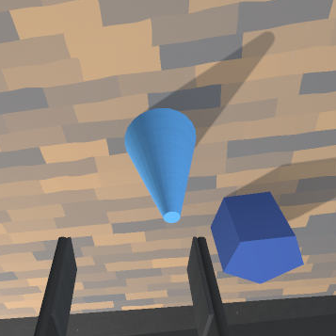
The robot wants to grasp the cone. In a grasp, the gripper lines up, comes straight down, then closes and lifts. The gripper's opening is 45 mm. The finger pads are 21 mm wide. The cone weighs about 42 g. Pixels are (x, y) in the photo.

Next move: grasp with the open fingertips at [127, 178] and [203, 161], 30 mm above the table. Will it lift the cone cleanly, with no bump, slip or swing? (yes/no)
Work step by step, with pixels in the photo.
Way in: clear.
The fingers overlap it by 38 mm from their tips.
Width at the pads: 29 mm
Once gripped, the pads press on it about 15° from head-on.
Weight: about 42 g
Center of mass: [162, 158], 1 mm horizontally from the middle of where it's gripped
The pads can hold that.
Answer: yes
